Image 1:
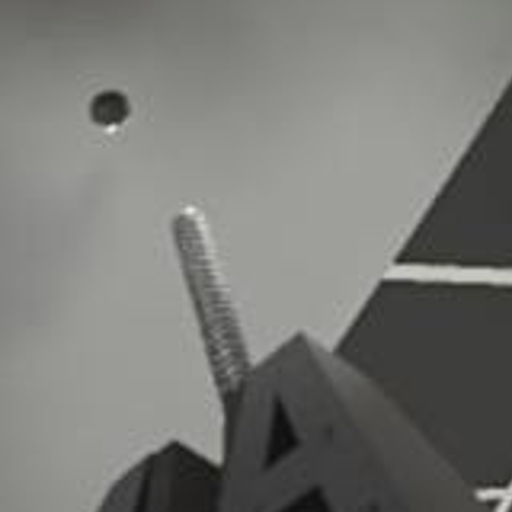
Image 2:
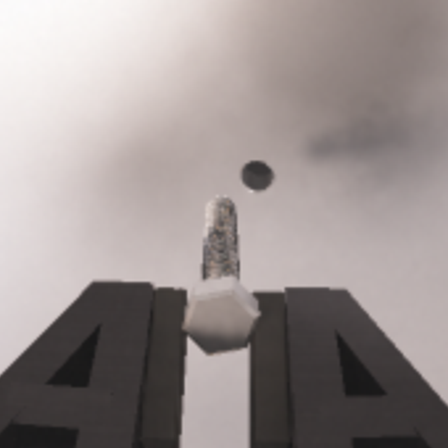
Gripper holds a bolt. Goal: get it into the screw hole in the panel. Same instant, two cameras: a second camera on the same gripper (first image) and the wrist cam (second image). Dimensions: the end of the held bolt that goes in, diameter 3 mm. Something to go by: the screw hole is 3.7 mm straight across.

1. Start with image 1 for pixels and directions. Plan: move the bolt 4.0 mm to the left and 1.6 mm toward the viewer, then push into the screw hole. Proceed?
Not yet. Swing the bolt's back end 12° toward the viewer, pivoting on its leading end. Then make that move, and guide it straight in.

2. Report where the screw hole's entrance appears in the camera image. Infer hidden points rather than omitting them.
(110, 110)

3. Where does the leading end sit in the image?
(188, 220)

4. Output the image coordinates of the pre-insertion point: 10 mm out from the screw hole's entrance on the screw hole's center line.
(122, 171)

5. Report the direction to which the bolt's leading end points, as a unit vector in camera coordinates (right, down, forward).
[-0.26, -0.68, 0.69]

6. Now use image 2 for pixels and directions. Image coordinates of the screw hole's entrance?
(257, 177)

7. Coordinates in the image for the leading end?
(221, 210)

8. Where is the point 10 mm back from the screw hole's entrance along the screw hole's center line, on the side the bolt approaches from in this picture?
(248, 216)

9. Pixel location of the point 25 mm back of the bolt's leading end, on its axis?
(220, 320)

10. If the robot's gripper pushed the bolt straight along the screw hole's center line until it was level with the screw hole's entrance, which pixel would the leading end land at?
(240, 145)

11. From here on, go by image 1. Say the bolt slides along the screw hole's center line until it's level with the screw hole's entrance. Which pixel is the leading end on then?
(157, 114)
